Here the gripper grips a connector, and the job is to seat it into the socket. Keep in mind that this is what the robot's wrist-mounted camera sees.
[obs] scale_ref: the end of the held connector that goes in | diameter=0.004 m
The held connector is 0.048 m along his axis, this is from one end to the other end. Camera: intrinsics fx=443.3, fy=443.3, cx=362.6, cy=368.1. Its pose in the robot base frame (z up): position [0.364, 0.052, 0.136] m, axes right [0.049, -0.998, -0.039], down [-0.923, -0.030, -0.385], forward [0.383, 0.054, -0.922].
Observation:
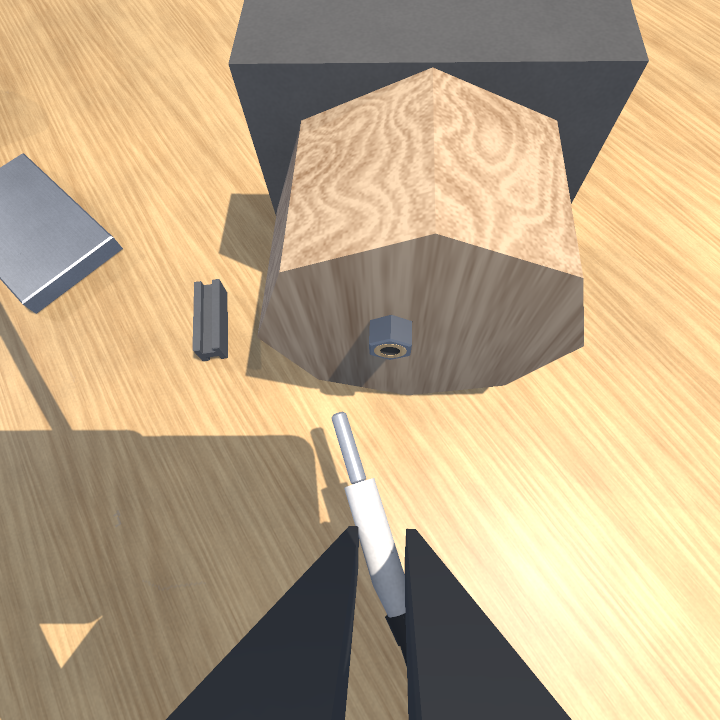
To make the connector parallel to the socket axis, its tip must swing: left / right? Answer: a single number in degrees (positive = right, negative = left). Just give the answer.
20

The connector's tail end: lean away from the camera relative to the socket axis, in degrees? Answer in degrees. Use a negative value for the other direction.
5

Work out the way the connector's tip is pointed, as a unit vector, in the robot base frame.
[0.93, 0.34, 0.10]

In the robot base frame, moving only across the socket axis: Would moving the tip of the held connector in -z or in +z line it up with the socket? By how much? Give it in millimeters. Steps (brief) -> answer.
Move right ≈ 11.5 mm, along [0.00, -1.00, -0.06]
Move away from the camera ≈ -20.4 mm, along [0.00, 0.06, -1.00]
z: 11.5 × -0.06 + -20.4 × -1.0 = 19.7 mm
So: +z, 19.7 mm

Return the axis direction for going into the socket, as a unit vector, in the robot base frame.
[1.00, 0.00, 0.00]

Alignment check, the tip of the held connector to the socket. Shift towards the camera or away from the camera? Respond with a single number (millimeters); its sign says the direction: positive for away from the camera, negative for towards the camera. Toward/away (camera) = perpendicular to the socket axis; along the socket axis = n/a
-20.4

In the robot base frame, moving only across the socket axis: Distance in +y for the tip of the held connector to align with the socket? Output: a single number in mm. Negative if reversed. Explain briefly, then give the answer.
Move right ≈ 11.5 mm, along [0.00, -1.00, -0.06]
Move away from the camera ≈ -20.4 mm, along [0.00, 0.06, -1.00]
y: 11.5 × -1.0 + -20.4 × 0.06 = -12.7 mm
So: -12.7

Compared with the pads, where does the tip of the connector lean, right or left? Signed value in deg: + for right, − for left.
-20

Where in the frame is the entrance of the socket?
(390, 351)

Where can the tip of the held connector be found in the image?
(338, 413)

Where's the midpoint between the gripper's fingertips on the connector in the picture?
(381, 547)

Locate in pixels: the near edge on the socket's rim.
(390, 346)

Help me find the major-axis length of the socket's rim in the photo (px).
20 px

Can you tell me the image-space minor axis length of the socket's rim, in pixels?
8 px

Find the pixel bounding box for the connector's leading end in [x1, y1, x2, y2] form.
[332, 411, 343, 415]

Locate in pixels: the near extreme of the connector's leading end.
(338, 412)

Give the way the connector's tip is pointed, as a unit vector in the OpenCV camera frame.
[-0.30, -0.91, 0.28]

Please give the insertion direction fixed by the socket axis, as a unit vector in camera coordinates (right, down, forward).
[0.05, -0.92, 0.38]

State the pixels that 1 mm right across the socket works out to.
4.5

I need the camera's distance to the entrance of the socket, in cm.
9.8 cm

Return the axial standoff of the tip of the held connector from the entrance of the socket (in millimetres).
8.8 mm

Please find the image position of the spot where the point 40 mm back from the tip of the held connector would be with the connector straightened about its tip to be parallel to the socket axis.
(325, 588)

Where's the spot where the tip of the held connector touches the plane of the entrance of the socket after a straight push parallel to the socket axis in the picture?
(340, 381)

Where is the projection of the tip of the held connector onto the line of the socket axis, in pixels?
(389, 388)
